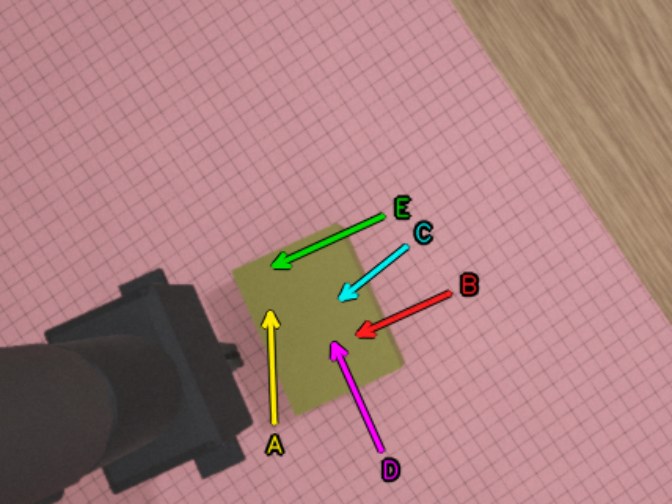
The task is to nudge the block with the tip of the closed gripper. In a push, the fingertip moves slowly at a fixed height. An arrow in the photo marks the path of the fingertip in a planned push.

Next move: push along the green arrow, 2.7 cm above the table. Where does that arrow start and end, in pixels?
From (382, 216) to (274, 265)

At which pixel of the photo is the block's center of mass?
(321, 318)

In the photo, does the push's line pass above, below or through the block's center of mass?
Above it

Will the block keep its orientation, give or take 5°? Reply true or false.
false
